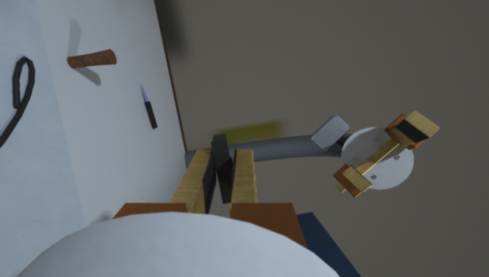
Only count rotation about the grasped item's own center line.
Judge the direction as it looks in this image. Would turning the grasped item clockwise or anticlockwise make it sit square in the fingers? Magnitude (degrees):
8.3 degrees clockwise
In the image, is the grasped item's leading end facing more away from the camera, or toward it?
away
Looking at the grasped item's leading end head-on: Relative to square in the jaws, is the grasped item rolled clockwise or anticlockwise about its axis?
clockwise
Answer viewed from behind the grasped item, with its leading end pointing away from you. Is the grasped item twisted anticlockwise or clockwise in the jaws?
anticlockwise
